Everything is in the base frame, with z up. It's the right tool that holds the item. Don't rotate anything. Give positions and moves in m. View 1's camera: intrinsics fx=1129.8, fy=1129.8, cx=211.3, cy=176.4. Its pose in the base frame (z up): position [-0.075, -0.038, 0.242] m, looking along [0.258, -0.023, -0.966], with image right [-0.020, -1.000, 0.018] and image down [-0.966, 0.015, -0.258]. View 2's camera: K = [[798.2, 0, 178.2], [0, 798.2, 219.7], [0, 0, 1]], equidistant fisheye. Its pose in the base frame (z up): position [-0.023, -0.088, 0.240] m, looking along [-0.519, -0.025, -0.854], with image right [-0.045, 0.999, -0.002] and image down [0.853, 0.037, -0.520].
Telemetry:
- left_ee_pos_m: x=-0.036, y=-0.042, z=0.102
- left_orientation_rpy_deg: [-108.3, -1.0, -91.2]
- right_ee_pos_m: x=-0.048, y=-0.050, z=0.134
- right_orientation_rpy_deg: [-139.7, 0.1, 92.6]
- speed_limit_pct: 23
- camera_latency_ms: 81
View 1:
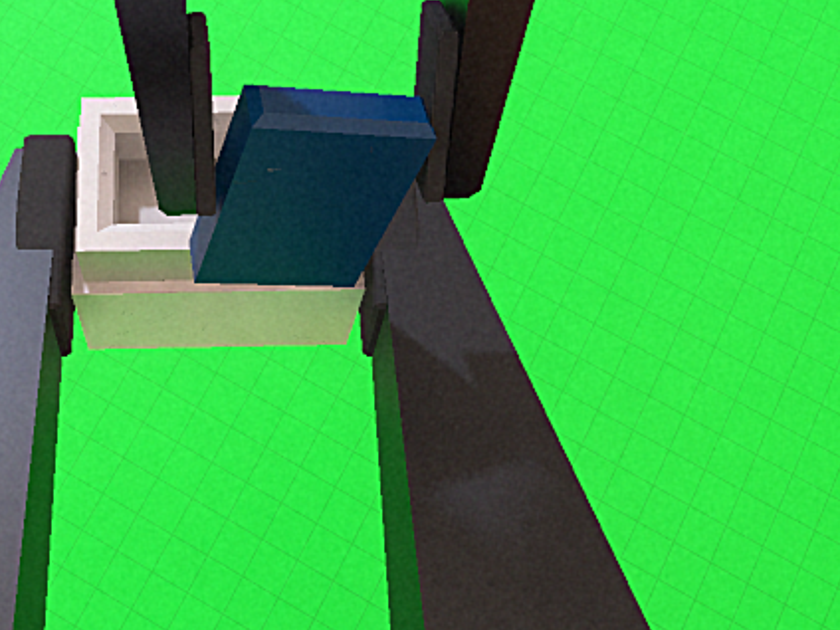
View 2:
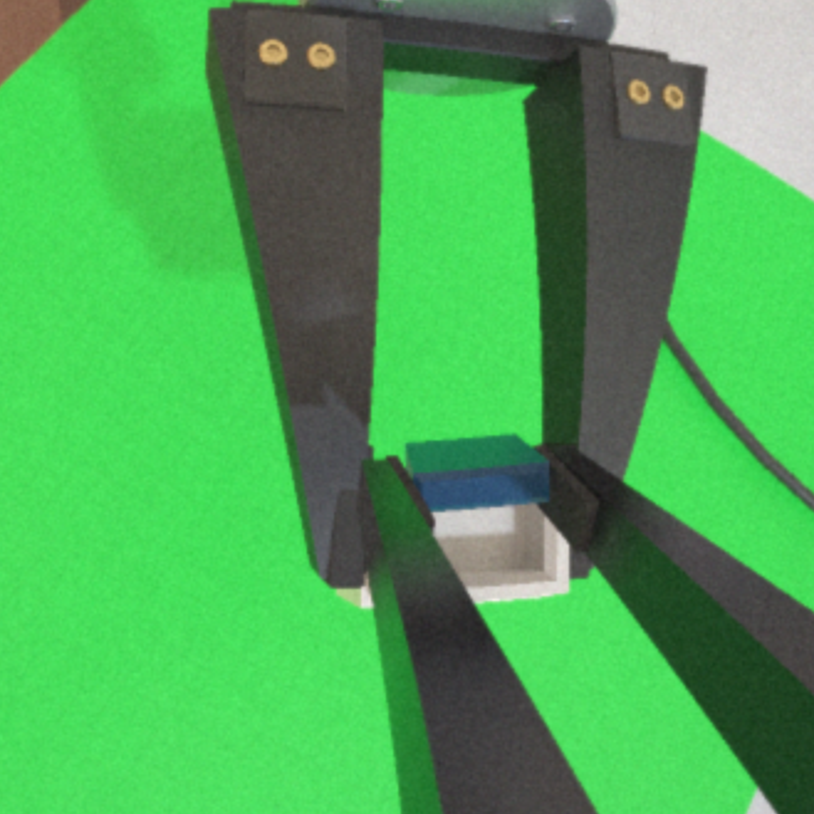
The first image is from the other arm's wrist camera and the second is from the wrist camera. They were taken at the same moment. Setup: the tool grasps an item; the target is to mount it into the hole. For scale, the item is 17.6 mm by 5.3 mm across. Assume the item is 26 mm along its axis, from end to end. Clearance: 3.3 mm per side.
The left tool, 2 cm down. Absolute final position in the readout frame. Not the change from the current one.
x=-0.036, y=-0.042, z=0.082
